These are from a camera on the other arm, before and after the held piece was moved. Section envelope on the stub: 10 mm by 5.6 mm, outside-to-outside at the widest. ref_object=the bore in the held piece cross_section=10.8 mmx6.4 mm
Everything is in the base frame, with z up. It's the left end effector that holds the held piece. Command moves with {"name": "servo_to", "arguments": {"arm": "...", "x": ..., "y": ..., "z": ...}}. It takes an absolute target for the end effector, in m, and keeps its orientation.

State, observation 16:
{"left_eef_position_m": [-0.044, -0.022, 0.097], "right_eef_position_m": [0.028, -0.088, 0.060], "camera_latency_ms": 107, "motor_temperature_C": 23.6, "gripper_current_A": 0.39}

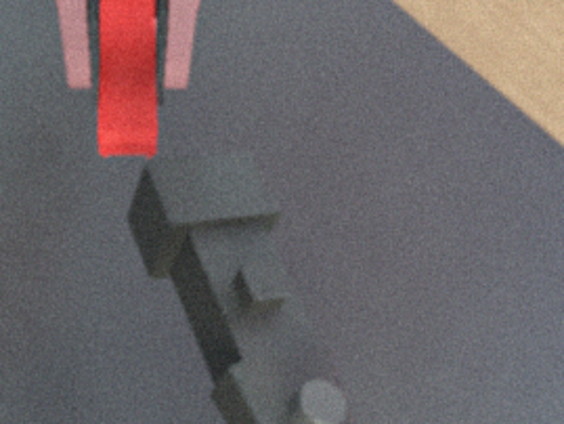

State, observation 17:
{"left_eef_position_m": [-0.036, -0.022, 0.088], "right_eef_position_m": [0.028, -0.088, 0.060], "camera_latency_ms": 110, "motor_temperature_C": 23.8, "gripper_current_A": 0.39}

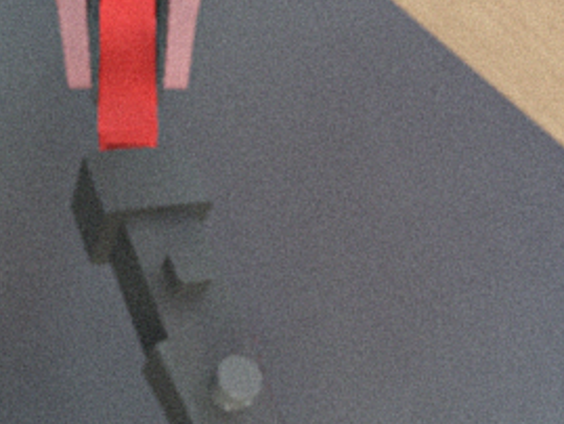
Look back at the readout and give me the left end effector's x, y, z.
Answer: [-0.036, -0.022, 0.088]
